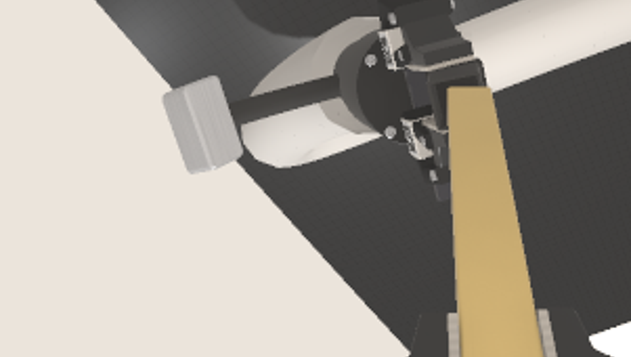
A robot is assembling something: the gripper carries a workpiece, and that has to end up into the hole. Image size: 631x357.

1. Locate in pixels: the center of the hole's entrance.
(458, 101)
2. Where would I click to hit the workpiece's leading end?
(469, 107)
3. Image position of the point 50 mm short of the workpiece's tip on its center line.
(477, 172)
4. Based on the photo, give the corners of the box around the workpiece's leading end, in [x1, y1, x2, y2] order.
[447, 86, 491, 127]
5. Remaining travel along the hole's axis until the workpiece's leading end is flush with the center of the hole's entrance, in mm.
Can't tell exactly when looking along the axis: about 0 to 20 mm. A look from the side would help.
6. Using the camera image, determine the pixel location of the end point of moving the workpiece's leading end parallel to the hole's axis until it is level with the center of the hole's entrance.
(469, 102)
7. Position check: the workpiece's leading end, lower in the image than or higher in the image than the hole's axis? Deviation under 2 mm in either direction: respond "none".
none
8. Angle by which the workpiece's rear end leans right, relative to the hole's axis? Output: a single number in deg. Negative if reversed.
2.4
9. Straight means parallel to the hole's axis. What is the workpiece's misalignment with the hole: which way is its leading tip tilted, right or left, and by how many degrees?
Left, 2.4 degrees
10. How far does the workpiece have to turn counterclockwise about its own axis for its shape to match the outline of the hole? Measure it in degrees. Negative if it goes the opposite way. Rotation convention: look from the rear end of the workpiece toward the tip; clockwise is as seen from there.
11.2
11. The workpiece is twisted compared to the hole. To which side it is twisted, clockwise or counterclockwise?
Clockwise
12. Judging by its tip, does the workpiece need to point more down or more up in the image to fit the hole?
down
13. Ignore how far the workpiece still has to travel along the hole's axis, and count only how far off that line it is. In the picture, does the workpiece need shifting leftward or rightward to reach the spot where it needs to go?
It needs shifting leftward.
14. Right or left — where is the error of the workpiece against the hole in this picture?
Right
